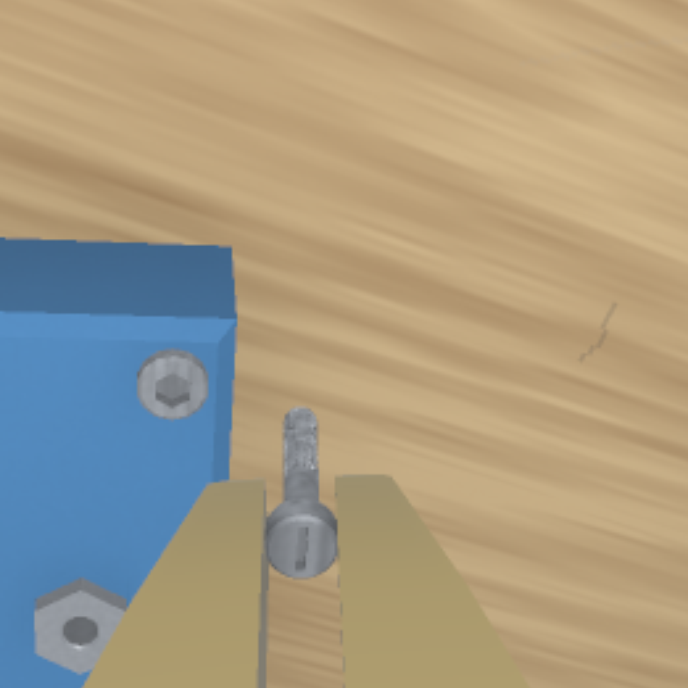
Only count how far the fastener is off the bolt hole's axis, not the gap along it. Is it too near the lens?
Yes
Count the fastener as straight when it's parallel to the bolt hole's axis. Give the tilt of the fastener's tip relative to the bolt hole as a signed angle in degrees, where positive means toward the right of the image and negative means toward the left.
+3.5°
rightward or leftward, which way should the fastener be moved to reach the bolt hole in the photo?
leftward
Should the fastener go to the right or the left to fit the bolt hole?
It should go to the left.
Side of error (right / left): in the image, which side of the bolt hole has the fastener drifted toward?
Right
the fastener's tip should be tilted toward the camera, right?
yes
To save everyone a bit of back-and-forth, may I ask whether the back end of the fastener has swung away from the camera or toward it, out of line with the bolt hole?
Toward
